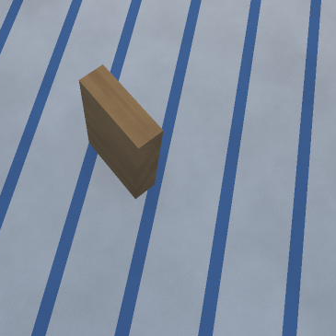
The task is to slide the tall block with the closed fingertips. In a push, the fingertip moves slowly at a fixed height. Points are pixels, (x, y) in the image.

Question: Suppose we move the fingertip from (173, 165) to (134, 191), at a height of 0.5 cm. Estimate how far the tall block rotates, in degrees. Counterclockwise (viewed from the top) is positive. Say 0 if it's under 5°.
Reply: -39
